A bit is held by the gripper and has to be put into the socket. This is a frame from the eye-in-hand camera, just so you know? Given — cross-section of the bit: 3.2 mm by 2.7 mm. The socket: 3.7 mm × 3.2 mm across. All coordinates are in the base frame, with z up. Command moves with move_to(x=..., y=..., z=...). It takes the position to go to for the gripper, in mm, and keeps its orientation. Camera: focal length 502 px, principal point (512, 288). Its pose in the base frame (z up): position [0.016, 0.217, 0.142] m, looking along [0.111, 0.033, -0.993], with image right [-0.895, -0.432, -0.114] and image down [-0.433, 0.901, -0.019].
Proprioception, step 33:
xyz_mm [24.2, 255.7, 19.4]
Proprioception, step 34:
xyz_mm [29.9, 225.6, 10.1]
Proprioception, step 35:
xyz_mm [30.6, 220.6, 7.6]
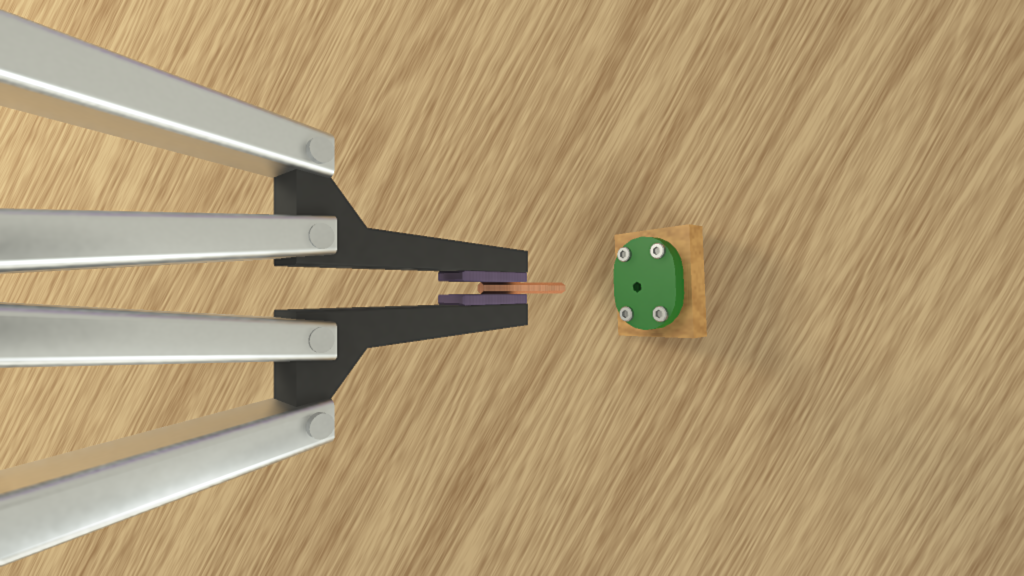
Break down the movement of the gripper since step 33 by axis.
[6.4, -35.1, -11.8]

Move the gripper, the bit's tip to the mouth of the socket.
move_to(x=8.3, y=209.0, z=-16.5)
